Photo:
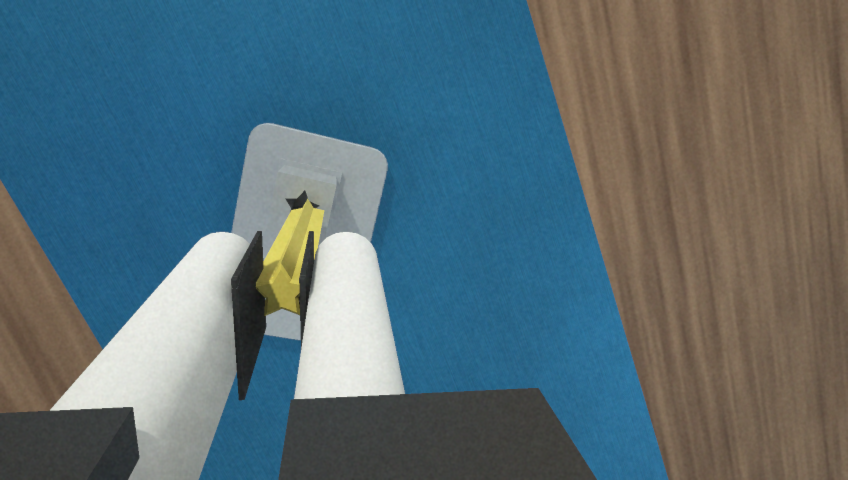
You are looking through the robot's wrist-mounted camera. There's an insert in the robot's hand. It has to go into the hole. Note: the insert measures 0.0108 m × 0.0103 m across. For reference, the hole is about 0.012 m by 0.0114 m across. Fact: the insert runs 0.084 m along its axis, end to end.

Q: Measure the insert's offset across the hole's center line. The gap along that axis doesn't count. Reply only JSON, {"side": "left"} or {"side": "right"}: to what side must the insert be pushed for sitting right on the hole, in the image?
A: {"side": "left"}

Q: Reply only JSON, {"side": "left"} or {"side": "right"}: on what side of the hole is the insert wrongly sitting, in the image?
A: {"side": "right"}

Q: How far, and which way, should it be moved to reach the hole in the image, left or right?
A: 2.4 mm left

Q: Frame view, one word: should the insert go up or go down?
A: up

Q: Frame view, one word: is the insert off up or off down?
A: down

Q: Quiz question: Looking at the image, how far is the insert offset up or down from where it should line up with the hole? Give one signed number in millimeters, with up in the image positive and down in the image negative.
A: -1.8 mm

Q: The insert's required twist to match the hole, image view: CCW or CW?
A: CW

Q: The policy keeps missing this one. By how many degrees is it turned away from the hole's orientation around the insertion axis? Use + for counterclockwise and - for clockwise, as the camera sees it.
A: 12°
